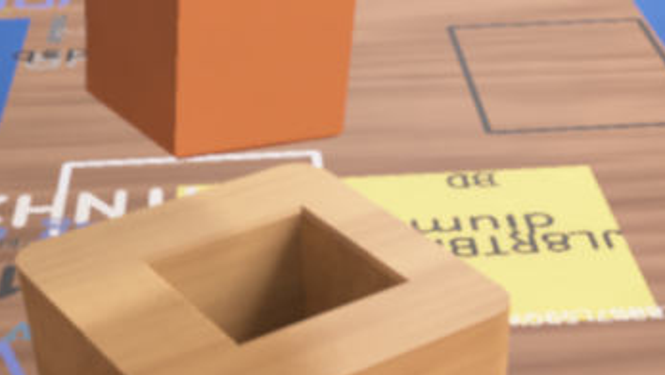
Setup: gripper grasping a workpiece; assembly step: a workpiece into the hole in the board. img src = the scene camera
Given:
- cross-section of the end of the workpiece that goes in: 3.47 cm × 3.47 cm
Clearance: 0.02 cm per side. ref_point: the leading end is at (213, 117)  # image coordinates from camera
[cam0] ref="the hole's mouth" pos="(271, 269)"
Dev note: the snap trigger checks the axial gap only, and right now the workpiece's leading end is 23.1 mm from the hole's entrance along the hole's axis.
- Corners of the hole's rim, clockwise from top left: (144, 259), (300, 208), (402, 280), (238, 341)
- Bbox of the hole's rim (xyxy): [144, 208, 402, 341]
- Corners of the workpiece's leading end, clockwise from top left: (94, 98), (243, 81), (333, 137), (177, 160)
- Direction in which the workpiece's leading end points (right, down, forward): [-0.11, 0.82, 0.56]
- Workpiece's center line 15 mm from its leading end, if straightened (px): (206, 38)
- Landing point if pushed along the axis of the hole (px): (222, 228)

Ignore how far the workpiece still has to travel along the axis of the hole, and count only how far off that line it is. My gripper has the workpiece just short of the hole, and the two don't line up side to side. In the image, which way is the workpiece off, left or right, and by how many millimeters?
Left, 9 mm

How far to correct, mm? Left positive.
-9 mm

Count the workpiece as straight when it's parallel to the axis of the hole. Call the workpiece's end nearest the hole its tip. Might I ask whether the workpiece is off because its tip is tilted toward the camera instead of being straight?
Yes

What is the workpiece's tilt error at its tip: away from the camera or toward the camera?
The tip is off by 4° toward the camera.

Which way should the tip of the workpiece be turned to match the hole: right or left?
Right

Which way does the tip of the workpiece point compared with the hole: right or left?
Left

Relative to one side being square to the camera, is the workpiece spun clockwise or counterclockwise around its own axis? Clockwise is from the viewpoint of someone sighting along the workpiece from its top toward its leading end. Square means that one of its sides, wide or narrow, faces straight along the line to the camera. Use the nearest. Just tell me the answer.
Counterclockwise

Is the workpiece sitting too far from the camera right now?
Yes
